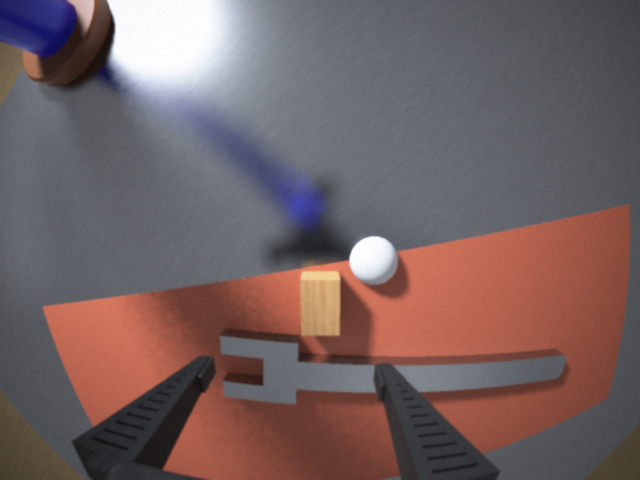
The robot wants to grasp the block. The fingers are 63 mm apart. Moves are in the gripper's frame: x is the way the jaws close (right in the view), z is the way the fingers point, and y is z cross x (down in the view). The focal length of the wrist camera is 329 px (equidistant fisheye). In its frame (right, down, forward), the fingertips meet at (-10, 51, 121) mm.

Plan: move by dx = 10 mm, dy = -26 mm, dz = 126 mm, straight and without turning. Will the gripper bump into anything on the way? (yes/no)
yes

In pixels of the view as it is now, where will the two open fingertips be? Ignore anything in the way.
(279, 247) and (364, 249)

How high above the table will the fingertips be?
-34 mm

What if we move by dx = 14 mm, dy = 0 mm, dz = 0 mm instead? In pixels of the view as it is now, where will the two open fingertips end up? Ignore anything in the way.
(249, 368) and (409, 370)

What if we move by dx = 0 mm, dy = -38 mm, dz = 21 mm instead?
(222, 261) and (371, 265)
